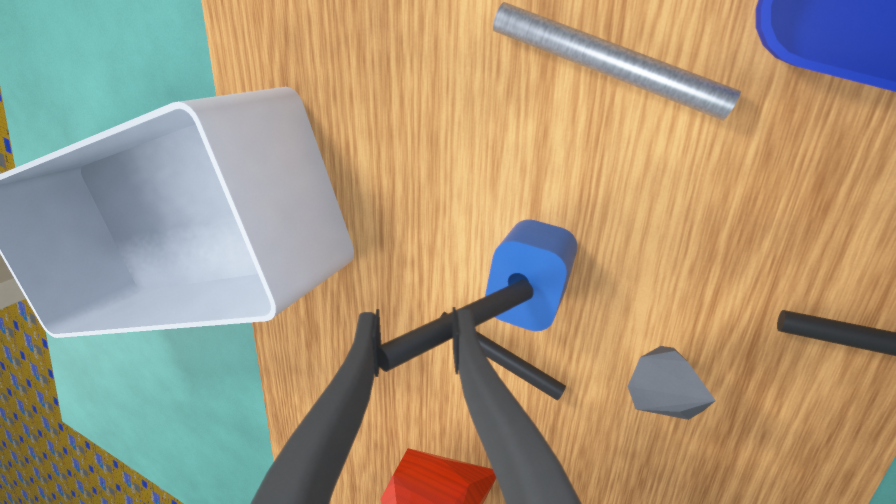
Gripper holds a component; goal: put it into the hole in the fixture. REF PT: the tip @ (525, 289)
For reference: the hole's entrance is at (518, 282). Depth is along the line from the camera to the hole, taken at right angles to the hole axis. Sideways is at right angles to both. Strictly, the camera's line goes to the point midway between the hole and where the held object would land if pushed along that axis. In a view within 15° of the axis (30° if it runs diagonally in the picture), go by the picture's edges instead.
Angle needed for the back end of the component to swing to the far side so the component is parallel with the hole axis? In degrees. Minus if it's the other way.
-11
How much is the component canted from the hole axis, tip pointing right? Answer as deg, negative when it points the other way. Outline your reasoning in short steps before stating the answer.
Tip at (525, 289)
50 mm back along its center line: (429, 336)
If it were straight, that would be at (486, 358)
The difference has a component of 62.1 px left
At about 3.08 px/mm, that's 62.1 / 3.08 = 20.2 mm
Its back end leans asin(20.2 / 50) = 24° that way, so its tip points right
Answer: 24
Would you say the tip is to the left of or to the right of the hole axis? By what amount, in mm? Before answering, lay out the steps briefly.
Tip at (525, 289), hole at (518, 282)
Gap along the axis ≈ 2.9 mm
Pushed straight in, it lands at (526, 286)
Its miss has a component of 9.2 px right
Scale that way ≈ 2.51 px/mm
Offset = 9.2 / 2.51 = 3.7 mm
Answer: 3.7 mm right
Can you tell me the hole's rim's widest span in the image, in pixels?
22
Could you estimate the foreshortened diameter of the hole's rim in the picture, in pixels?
19
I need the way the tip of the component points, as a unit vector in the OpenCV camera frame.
[0.75, -0.28, 0.60]
